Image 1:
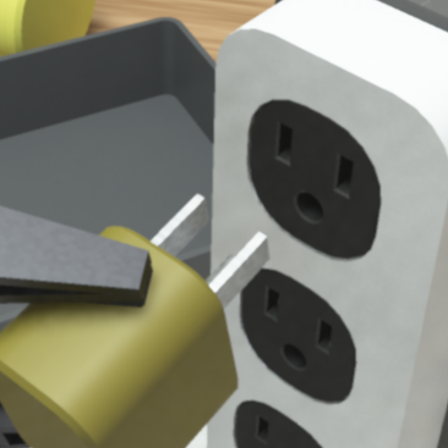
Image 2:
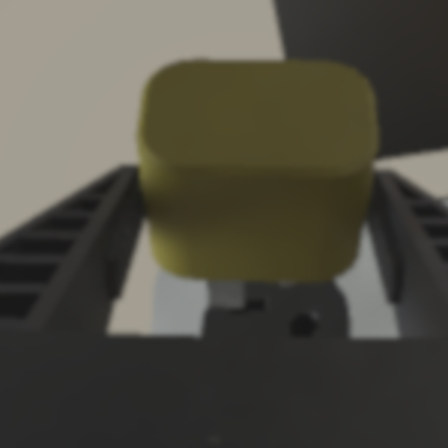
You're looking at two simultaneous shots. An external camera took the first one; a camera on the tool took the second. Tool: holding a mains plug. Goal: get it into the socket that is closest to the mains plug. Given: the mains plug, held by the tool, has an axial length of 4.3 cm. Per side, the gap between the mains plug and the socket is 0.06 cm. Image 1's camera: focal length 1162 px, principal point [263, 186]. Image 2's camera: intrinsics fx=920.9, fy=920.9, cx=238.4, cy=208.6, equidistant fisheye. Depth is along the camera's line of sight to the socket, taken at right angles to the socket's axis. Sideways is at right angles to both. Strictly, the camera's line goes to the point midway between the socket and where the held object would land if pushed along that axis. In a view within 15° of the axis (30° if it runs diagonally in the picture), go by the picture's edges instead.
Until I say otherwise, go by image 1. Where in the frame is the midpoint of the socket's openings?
[310, 182]
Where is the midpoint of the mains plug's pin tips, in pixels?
[238, 243]
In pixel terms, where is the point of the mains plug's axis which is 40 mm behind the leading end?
[67, 425]
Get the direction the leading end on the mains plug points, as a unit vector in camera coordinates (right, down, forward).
[0.62, -0.65, 0.43]
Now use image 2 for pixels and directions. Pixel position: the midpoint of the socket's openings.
[274, 328]
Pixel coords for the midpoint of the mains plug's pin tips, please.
[254, 275]
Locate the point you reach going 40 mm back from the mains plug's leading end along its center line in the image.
[257, 125]
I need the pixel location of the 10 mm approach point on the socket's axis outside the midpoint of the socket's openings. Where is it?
[263, 302]
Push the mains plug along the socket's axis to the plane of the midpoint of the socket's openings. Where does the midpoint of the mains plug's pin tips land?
[276, 328]
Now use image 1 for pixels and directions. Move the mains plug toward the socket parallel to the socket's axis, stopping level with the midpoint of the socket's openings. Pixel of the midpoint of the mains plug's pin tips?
[310, 184]
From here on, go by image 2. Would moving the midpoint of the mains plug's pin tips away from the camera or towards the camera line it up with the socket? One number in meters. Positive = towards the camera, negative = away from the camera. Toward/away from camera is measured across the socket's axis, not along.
0.000
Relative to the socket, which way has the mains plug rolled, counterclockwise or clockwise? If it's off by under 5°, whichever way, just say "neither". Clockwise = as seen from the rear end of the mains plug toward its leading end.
neither
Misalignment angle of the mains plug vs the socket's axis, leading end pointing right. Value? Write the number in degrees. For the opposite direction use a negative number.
-13
